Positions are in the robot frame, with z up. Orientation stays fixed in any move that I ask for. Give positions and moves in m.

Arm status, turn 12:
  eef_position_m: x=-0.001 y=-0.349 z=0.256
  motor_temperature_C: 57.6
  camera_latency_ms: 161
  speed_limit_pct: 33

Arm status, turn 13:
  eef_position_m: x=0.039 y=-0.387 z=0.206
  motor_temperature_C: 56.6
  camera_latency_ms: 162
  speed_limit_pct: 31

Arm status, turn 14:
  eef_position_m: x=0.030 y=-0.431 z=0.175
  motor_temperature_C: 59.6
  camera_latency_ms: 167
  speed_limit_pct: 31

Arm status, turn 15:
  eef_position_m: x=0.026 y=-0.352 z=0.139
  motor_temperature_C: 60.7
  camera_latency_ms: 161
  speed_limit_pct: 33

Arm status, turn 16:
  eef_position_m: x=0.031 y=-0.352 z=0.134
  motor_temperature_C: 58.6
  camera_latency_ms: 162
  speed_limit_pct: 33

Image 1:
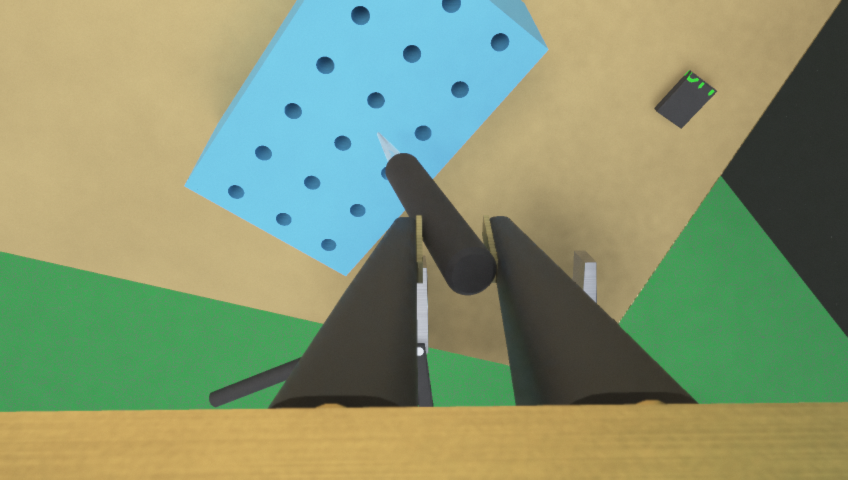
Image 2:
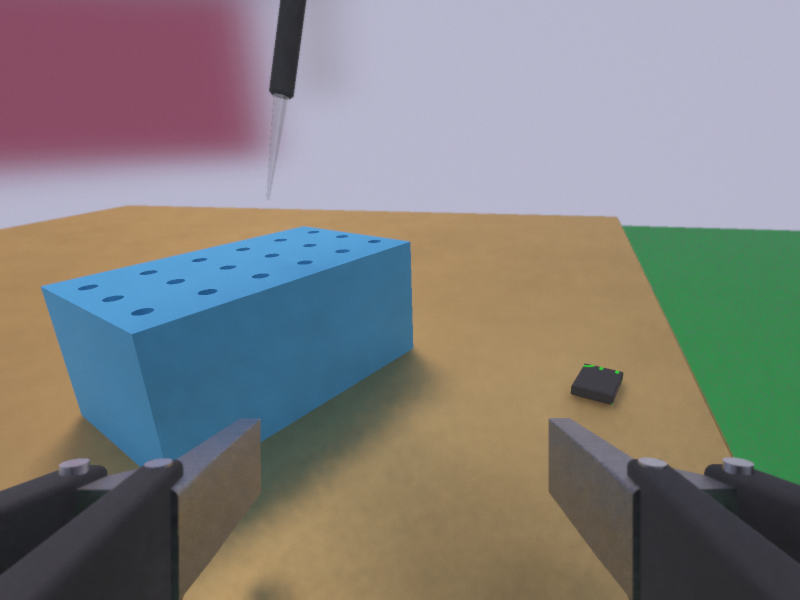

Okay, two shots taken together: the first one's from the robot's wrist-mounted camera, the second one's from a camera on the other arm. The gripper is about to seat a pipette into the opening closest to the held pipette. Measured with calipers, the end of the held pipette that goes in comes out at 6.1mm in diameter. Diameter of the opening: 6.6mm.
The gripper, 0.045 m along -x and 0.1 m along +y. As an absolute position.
x=-0.014 y=-0.252 z=0.134

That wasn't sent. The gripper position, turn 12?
x=-0.001 y=-0.349 z=0.256
